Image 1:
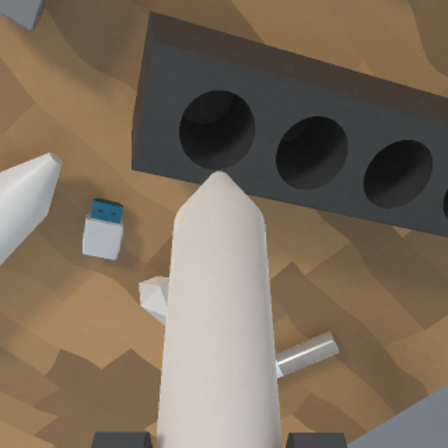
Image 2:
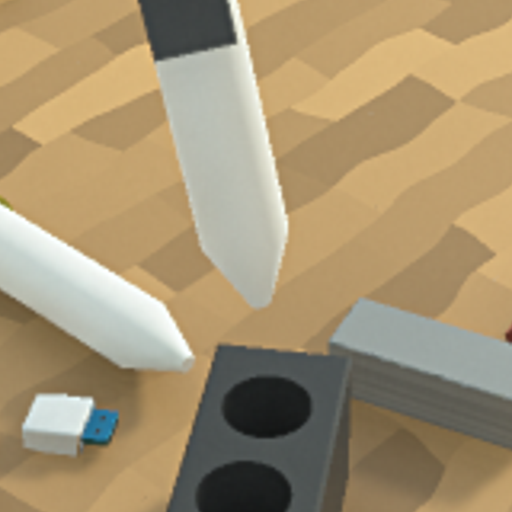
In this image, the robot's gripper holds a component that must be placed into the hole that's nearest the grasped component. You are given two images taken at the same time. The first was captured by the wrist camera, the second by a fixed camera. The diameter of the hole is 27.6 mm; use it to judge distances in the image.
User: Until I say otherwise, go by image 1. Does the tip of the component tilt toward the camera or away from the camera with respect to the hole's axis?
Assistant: Toward
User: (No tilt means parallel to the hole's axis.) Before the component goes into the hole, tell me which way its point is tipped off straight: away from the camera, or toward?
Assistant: Toward
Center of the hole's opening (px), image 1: [217, 131]
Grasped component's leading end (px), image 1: [219, 180]
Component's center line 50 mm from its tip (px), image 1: [219, 299]
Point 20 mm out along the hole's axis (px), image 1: [224, 153]
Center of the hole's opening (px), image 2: [267, 406]
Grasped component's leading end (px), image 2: [260, 301]
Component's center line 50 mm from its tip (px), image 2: [225, 155]
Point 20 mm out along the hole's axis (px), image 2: [267, 356]
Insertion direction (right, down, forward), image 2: [-0.05, 0.85, 0.52]
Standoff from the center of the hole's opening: 37.6 mm
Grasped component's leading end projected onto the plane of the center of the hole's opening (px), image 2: [260, 398]
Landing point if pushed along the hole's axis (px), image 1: [206, 137]
